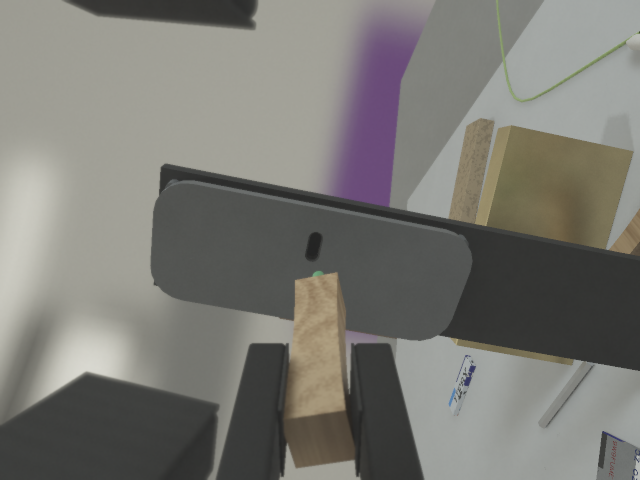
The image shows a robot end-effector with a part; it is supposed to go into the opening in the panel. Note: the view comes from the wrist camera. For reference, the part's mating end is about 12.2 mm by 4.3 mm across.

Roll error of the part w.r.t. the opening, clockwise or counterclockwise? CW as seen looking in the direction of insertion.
Counterclockwise

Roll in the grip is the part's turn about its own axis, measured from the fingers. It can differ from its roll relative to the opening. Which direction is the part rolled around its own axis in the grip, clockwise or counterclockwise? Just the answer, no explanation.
Counterclockwise

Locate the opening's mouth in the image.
(314, 247)

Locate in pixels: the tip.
(320, 281)

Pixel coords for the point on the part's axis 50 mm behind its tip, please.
(320, 376)

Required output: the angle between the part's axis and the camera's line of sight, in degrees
30 degrees

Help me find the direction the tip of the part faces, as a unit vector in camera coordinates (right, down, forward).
[0.01, -0.42, 0.91]

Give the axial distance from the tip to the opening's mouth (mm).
28.6 mm

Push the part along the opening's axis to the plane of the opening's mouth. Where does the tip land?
(321, 248)

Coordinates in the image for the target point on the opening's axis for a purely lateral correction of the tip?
(312, 280)

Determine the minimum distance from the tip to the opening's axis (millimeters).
3.2 mm
